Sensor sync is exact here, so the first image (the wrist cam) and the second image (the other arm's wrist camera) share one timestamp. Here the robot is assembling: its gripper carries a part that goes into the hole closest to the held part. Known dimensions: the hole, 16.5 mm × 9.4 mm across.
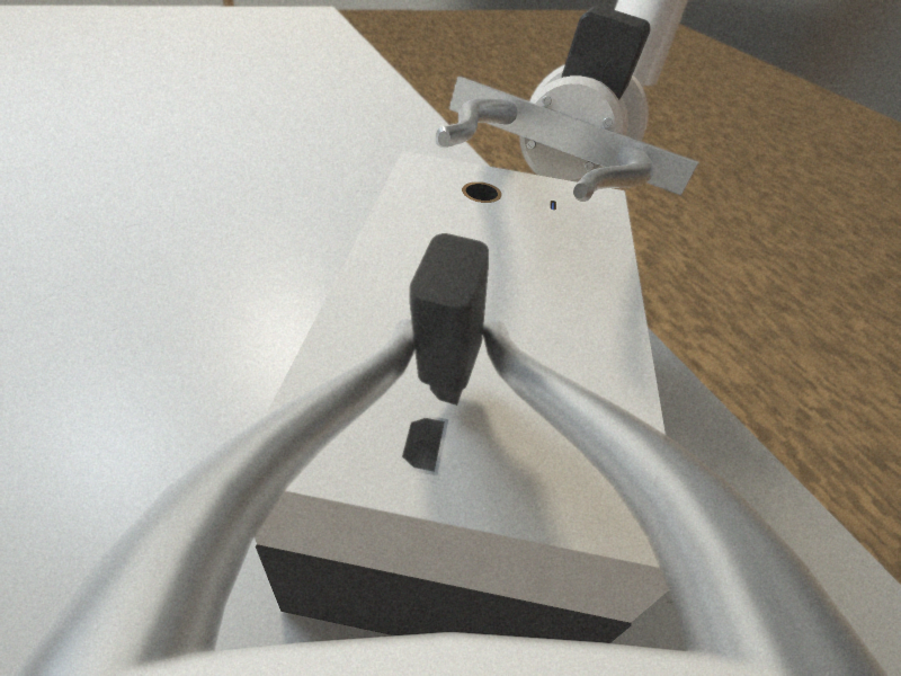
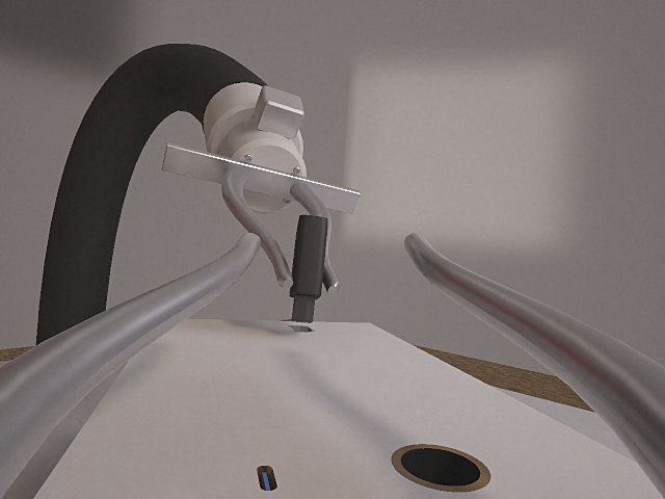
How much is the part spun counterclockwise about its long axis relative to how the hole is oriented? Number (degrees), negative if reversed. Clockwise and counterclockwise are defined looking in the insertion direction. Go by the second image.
-8
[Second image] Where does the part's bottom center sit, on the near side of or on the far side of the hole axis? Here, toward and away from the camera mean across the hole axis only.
near side
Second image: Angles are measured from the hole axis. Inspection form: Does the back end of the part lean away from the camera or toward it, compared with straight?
The back end leans 12° away from the camera.
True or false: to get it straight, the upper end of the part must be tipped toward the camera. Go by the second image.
True
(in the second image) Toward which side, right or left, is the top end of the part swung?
right
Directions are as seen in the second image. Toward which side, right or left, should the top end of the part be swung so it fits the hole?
left
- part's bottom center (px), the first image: [450, 378]
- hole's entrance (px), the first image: [423, 442]
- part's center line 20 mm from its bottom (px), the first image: [450, 340]
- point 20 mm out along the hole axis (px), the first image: [428, 398]
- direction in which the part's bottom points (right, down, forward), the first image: [0.00, 0.56, 0.83]
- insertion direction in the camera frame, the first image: [-0.11, 0.70, 0.71]
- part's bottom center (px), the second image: [301, 321]
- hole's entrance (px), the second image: [301, 328]
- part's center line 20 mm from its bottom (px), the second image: [306, 278]
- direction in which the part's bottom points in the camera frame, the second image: [-0.09, 0.97, -0.21]
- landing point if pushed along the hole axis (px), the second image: [300, 336]
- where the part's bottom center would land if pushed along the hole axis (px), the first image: [448, 392]
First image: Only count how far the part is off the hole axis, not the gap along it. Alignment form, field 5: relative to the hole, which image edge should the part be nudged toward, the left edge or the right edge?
Left edge
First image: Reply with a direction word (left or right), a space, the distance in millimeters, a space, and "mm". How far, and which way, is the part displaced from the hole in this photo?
right 5 mm
